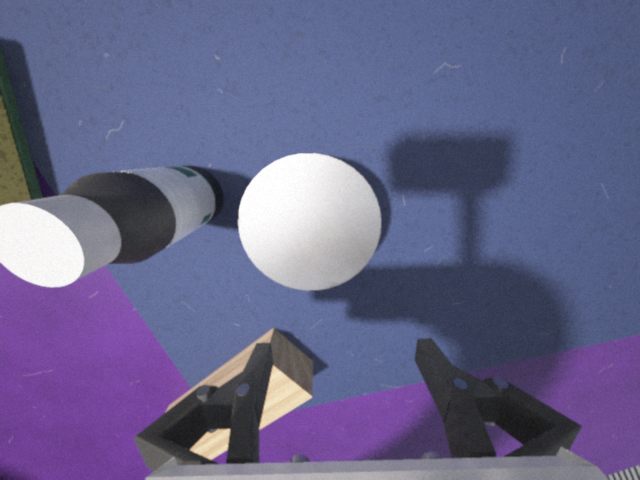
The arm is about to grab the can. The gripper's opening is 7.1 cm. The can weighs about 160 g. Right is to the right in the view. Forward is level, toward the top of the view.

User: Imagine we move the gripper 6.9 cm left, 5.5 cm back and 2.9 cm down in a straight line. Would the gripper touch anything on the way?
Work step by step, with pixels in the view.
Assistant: Path of the gripper's tip: (343, 351) to (237, 381)
Height above the table: 7.9 cm to 5.1 cm
Nothing is in the way.
Answer: No
